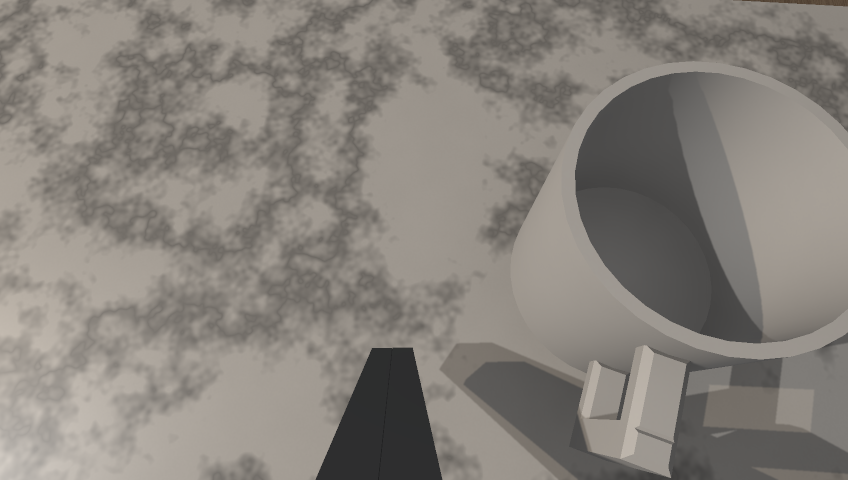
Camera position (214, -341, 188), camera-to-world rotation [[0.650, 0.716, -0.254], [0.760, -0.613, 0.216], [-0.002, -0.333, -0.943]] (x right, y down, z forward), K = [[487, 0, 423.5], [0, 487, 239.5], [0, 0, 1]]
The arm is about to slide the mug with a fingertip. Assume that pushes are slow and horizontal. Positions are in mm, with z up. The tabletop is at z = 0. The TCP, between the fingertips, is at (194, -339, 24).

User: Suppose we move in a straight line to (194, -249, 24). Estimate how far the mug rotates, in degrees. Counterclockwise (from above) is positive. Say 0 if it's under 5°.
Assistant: -25
